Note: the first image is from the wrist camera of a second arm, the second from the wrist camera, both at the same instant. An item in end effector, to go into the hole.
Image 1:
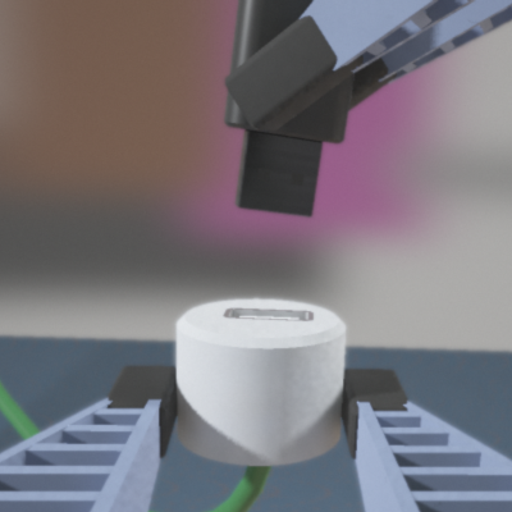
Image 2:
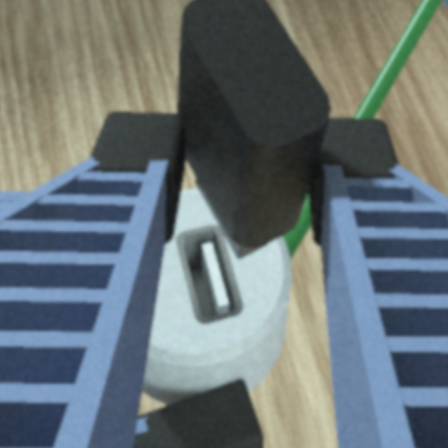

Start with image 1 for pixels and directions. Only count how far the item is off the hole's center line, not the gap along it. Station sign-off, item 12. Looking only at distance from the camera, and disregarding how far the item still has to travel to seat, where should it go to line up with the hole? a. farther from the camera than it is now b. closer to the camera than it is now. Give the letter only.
b

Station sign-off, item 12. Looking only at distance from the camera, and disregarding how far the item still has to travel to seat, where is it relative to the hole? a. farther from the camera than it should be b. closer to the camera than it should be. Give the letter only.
a

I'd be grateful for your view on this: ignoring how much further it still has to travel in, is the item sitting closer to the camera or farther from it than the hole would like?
farther

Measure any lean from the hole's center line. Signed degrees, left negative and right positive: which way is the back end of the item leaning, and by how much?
+6°

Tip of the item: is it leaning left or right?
Left.
